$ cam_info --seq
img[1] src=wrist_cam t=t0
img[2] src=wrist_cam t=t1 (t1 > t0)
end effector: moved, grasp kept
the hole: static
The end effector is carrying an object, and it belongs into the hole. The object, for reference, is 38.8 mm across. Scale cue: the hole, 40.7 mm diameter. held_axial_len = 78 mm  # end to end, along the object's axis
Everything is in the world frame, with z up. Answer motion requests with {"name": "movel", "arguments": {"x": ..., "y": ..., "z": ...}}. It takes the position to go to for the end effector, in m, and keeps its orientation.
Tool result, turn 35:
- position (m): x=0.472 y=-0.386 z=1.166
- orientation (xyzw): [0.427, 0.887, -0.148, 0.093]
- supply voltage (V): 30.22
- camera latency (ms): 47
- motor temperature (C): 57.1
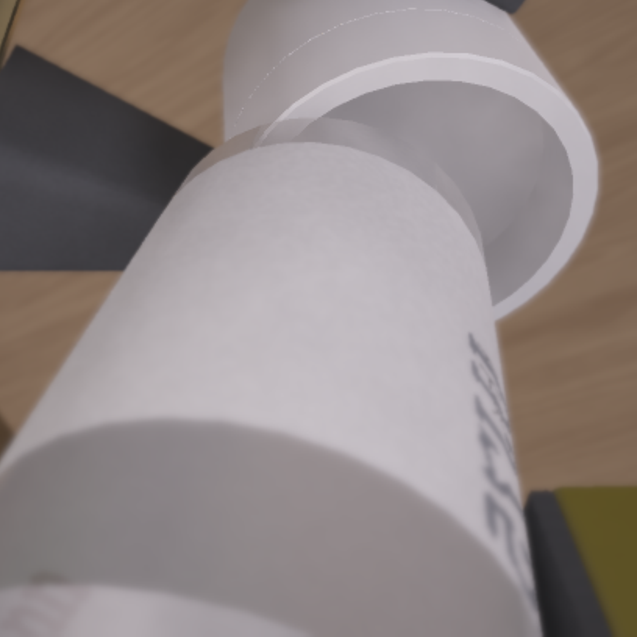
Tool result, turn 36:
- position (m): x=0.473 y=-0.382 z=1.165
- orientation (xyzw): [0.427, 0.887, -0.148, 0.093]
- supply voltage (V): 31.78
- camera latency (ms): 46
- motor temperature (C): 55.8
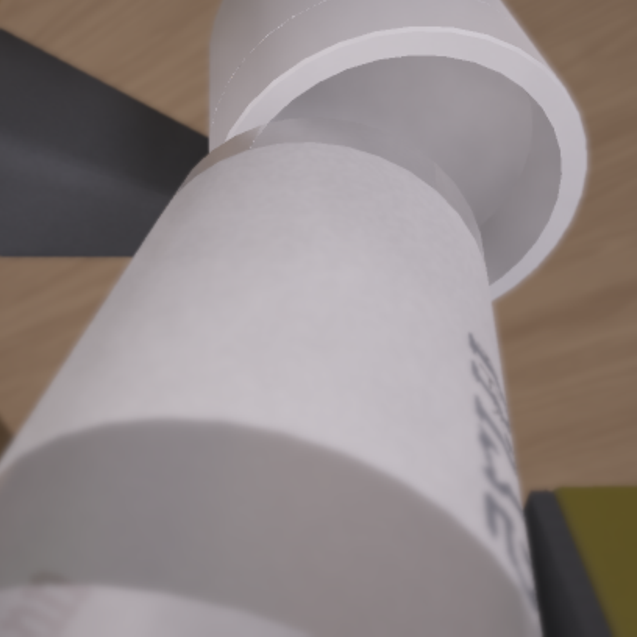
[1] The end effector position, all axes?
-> x=0.473 y=-0.382 z=1.165
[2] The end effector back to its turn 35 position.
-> {"name": "movel", "arguments": {"x": 0.472, "y": -0.386, "z": 1.166}}
